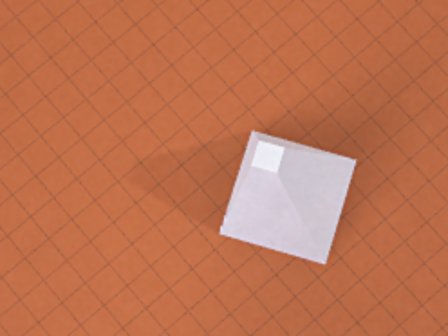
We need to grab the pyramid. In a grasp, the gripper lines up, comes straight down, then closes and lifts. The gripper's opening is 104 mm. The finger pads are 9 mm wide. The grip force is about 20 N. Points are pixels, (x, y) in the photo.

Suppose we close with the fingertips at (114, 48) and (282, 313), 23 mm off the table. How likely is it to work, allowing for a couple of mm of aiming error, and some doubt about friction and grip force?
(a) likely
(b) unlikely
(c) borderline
b
